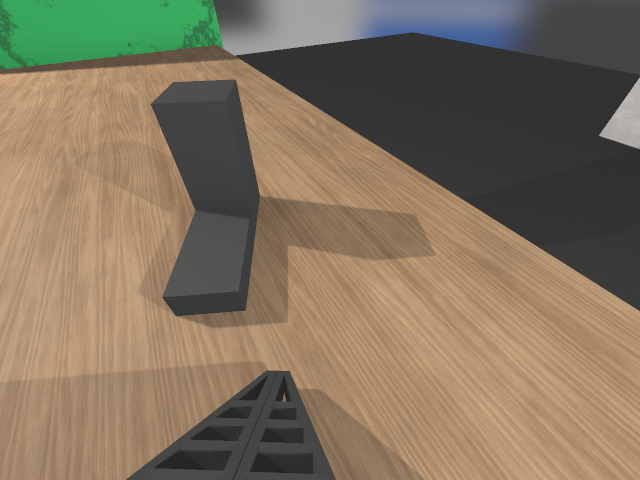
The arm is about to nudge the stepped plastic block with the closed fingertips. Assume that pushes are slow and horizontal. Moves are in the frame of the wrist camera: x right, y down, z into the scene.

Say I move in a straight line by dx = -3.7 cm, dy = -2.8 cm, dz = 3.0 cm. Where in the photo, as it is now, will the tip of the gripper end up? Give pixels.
[211, 289]

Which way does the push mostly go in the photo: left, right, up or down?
up

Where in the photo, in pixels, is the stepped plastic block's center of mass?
[218, 185]

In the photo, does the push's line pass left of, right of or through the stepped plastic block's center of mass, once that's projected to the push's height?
Left of it

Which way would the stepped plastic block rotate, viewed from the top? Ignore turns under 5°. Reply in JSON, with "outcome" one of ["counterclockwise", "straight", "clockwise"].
{"outcome": "clockwise"}
